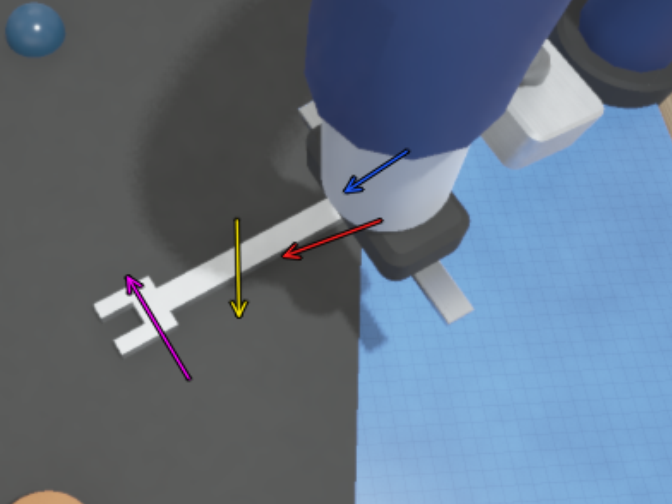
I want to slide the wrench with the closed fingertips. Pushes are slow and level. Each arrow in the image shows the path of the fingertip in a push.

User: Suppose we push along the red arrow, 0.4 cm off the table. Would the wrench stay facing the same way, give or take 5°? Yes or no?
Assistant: Yes
